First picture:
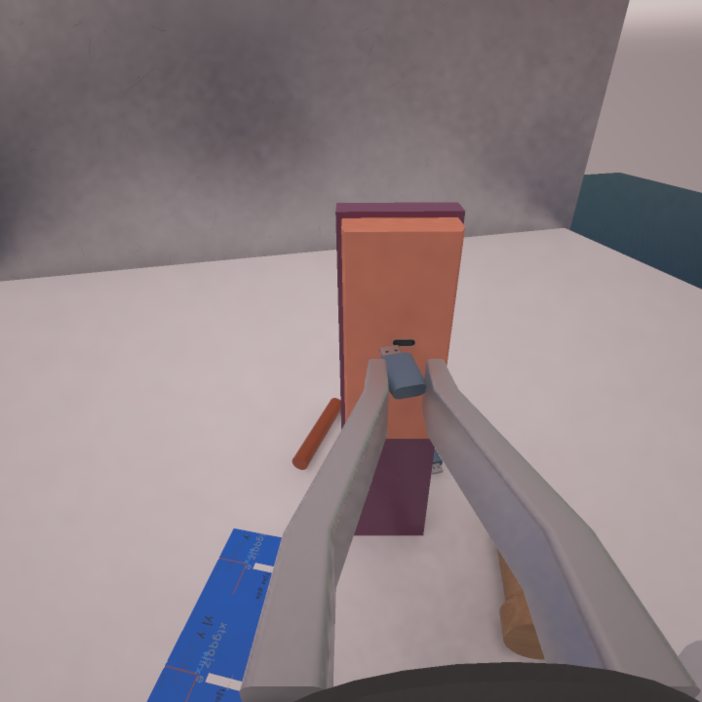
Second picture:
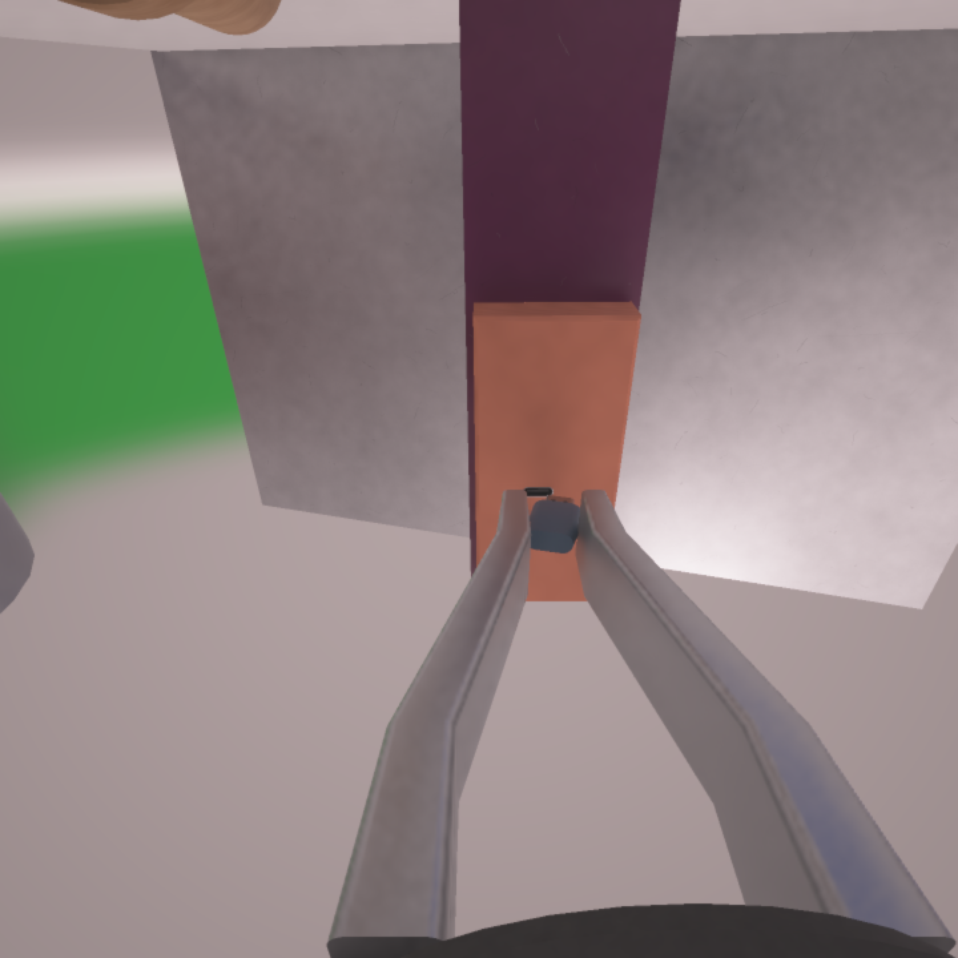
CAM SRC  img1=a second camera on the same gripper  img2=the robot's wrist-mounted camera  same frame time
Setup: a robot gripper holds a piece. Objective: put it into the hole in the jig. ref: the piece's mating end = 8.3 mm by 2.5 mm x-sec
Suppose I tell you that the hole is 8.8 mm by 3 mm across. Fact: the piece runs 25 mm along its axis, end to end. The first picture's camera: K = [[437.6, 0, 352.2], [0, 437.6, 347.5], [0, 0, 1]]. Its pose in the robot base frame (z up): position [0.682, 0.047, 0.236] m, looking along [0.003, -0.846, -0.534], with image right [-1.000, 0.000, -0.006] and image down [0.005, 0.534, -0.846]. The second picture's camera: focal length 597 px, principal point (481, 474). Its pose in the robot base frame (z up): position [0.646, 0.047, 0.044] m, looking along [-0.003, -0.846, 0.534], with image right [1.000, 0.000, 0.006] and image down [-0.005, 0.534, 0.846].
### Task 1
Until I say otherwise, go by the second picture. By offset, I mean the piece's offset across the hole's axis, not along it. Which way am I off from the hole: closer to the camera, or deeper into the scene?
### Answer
Deeper into the scene.

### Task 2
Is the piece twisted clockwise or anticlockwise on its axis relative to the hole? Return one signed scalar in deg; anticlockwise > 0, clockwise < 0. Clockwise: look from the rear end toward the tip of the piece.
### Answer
0

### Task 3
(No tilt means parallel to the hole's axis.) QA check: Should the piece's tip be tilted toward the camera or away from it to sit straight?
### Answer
The tip should be tilted 10° toward the camera.

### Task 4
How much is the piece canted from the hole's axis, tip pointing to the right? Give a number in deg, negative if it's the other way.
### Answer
12

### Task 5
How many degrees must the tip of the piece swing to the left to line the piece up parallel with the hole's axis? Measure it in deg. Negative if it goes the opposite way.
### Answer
12

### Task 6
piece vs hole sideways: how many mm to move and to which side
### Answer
6 mm, left

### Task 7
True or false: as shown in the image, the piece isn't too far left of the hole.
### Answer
True
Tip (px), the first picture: (388, 348)
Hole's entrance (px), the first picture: (403, 342)
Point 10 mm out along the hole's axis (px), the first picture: (406, 356)
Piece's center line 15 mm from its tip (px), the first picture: (401, 373)
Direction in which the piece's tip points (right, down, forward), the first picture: [-0.24, -0.62, 0.74]
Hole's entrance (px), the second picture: (537, 491)
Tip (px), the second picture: (560, 500)
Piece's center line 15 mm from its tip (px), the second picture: (553, 524)
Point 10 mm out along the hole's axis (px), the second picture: (540, 511)
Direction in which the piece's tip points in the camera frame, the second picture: [0.24, -0.40, 0.88]
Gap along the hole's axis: 4 mm
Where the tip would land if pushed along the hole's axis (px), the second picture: (558, 492)
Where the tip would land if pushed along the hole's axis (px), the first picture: (388, 342)

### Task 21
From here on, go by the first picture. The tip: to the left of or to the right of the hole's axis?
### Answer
Left
